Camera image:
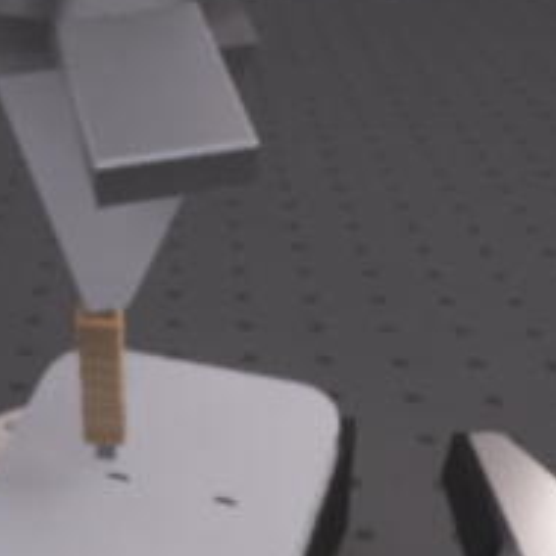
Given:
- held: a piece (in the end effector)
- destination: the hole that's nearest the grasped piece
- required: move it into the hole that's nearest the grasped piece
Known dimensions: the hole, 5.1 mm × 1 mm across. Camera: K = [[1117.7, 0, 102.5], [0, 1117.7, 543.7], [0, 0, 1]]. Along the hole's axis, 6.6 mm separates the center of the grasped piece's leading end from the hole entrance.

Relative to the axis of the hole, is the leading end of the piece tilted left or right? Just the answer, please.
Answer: Left
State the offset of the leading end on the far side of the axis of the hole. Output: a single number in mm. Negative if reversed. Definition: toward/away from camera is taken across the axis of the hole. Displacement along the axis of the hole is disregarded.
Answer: 0
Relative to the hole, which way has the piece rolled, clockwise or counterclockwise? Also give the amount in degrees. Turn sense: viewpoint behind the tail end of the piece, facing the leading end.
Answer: Can't tell exactly from this view: probably between 14° clockwise and 29° counterclockwise. A closer look or another angle would help.
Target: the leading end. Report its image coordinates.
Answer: (106, 458)
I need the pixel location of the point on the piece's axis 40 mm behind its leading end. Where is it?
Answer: (99, 325)
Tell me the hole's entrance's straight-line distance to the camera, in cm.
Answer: 25.4 cm
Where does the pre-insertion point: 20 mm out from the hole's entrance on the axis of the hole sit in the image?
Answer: (107, 418)
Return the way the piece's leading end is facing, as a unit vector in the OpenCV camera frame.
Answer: [0.04, 0.58, 0.81]
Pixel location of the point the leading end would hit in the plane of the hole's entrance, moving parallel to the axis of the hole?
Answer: (110, 477)
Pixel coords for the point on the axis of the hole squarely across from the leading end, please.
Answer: (114, 458)
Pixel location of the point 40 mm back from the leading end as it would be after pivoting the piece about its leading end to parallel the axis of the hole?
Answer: (80, 326)
